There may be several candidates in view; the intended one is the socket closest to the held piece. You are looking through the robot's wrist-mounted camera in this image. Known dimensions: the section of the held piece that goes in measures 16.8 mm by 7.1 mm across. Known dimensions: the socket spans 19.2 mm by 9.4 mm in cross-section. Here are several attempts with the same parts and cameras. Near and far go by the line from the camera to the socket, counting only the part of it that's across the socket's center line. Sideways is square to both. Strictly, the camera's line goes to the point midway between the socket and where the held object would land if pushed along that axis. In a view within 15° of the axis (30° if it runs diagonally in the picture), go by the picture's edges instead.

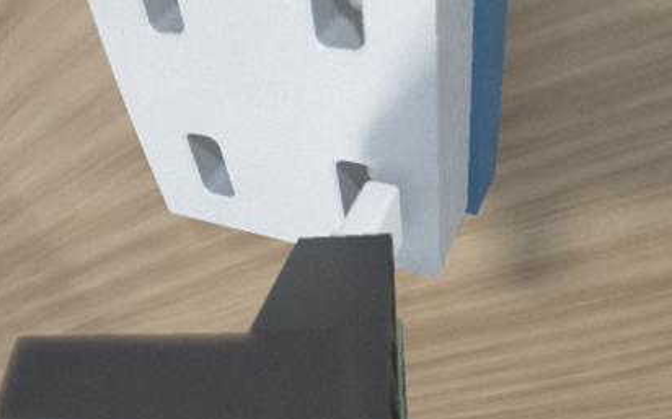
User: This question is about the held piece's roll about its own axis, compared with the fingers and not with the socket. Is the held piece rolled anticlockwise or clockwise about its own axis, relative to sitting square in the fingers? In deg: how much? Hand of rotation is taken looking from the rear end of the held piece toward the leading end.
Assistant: 0°
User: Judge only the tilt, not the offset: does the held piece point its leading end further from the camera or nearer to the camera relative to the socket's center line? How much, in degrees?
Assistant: 0°
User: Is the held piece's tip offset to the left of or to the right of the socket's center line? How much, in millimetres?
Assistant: 6.1 mm right
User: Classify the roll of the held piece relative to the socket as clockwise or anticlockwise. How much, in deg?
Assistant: 0°

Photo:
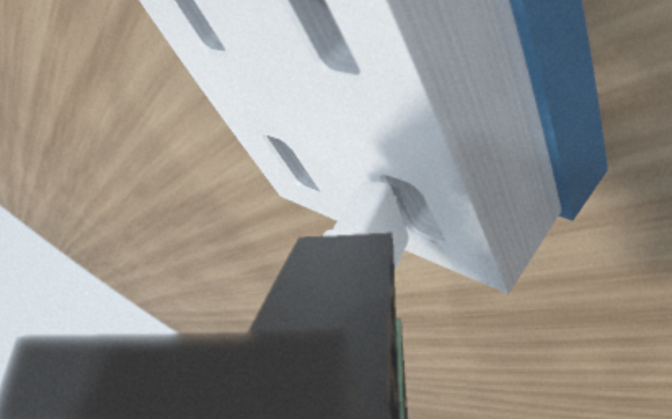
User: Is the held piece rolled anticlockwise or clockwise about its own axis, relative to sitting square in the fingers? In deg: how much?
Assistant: 13° anticlockwise
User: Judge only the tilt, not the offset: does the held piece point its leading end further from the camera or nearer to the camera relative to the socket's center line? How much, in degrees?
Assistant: 20° further
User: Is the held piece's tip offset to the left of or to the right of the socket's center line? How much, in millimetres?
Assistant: 4.7 mm left
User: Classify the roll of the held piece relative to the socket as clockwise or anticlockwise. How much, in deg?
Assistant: 0°

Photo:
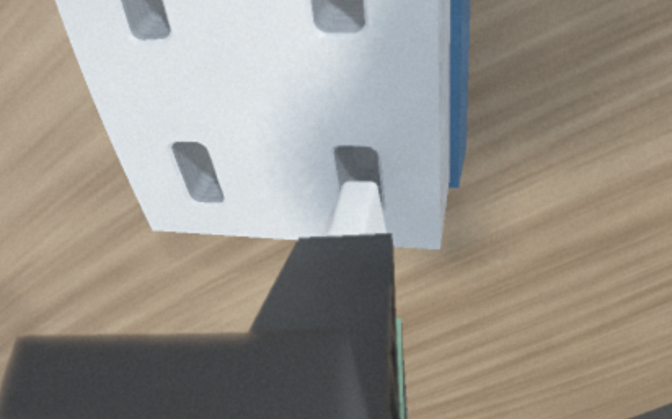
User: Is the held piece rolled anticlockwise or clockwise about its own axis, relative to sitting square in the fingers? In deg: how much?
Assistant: 4° anticlockwise
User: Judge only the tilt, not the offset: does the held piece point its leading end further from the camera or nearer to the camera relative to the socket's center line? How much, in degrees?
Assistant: 0°
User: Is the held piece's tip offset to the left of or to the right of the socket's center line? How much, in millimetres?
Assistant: 3.0 mm right
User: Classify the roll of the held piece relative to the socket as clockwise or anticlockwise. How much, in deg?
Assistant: 4° anticlockwise

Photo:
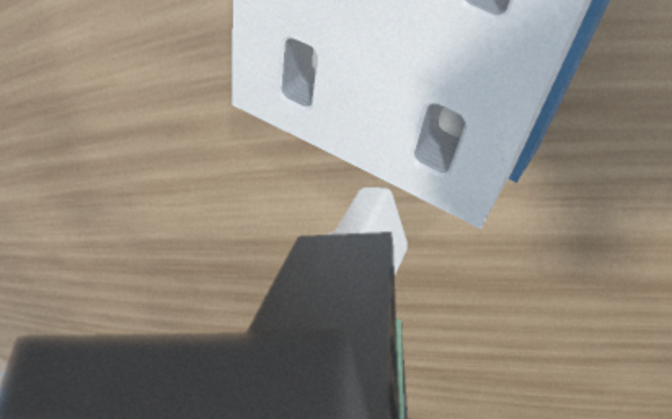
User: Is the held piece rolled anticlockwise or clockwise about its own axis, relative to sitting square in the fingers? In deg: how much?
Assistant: 12° anticlockwise
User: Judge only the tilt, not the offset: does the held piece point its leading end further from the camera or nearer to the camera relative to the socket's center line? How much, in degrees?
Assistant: 5° further
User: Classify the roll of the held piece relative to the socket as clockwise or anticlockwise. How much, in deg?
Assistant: 27° anticlockwise

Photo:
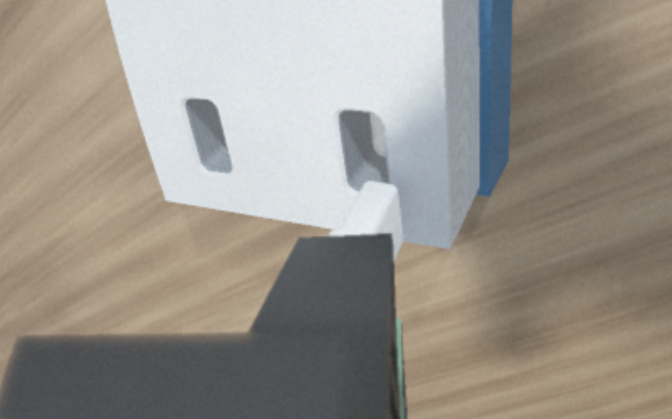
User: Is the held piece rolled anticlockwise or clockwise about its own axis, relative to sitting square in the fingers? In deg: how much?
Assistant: 2° anticlockwise
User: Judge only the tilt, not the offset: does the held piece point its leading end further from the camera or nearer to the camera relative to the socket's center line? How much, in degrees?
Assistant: 7° nearer
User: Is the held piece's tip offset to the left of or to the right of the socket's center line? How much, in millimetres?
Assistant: 10.2 mm right
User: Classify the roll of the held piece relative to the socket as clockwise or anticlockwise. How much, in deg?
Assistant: 3° clockwise

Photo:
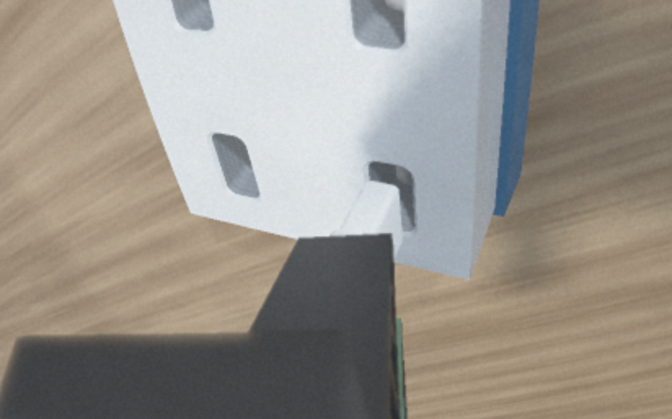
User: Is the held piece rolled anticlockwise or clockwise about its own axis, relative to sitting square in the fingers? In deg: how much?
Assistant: 0°
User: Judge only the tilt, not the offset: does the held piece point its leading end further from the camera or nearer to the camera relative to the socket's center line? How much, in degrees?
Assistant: 0°
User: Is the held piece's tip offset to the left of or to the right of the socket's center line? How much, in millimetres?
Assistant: 0.0 mm
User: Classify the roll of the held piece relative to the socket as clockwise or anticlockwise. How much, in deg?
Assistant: 0°

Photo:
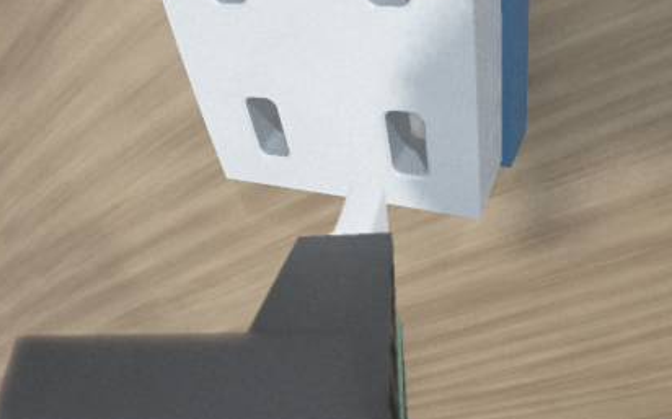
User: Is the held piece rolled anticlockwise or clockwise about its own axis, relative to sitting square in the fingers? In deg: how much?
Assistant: 0°
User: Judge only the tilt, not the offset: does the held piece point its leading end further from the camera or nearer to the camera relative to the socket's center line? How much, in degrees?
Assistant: 5° further
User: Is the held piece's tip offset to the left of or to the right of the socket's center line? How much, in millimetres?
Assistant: 0.2 mm right
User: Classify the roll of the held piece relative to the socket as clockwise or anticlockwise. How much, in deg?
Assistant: 4° clockwise

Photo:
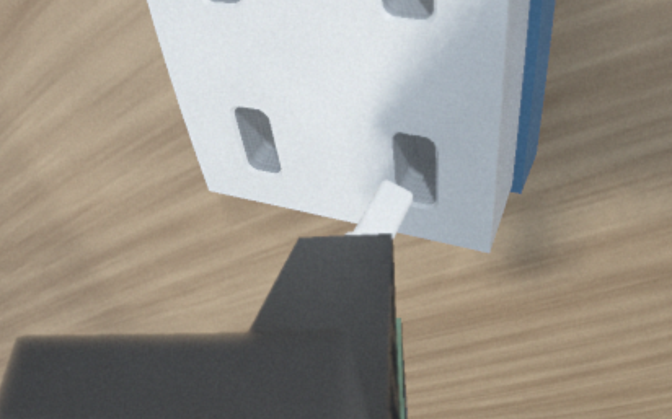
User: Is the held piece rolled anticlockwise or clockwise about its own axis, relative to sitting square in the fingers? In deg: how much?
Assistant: 23° clockwise
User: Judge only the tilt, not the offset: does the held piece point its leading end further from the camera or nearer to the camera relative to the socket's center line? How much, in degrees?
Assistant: 3° nearer
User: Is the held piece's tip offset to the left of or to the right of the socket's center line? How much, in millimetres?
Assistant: 1.4 mm left
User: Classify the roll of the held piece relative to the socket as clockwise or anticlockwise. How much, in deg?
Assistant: 23° clockwise
